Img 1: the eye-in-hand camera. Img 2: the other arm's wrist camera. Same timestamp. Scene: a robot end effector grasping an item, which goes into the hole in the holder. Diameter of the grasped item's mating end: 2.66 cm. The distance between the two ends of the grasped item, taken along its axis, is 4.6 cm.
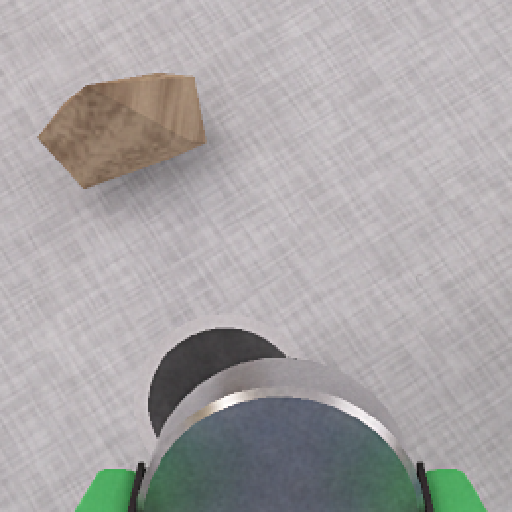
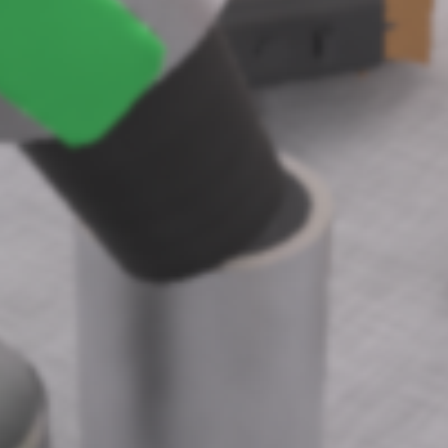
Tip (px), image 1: (281, 421)
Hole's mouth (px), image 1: (224, 401)
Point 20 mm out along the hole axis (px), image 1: (217, 376)
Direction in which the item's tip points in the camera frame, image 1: [0.00, -0.26, 0.96]
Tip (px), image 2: (197, 211)
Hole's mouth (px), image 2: (202, 202)
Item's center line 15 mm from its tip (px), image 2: (140, 121)
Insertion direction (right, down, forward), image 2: [-0.01, 0.93, 0.36]
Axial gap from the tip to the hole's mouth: 5.4 mm
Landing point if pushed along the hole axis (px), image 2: (197, 250)
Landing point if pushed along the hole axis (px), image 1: (281, 426)
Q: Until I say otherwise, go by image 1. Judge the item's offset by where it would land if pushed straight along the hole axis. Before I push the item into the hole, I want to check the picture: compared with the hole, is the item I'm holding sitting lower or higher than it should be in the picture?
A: lower
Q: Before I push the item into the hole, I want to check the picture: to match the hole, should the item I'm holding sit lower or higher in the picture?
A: higher
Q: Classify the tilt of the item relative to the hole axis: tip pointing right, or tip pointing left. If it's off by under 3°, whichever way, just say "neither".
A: neither
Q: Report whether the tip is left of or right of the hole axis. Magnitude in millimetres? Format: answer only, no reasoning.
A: Right, 10.2 mm
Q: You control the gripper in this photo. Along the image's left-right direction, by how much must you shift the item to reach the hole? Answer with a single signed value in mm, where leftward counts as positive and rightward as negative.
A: +10.2 mm
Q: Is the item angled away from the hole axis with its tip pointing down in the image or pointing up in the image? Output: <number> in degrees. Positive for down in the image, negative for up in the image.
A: -27.5
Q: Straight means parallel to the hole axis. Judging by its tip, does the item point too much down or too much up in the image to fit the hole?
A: up
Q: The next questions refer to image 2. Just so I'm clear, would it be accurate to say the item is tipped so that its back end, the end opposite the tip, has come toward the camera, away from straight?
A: Yes
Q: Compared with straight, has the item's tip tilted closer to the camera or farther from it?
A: Farther from the camera.
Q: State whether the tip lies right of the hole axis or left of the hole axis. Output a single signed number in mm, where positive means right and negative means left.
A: -0.6
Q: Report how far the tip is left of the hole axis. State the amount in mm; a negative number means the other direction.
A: 0.6
